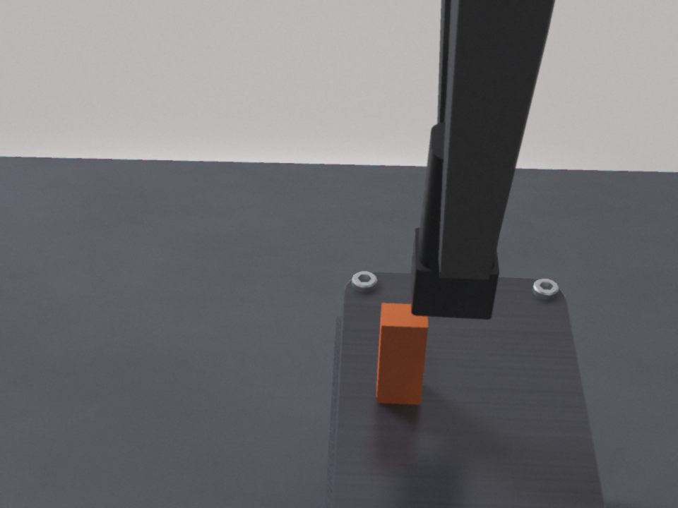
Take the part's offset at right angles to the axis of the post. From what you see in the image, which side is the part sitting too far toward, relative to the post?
The right

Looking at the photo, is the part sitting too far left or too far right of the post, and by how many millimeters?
Too far right, 9.6 mm

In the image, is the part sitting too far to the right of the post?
Yes
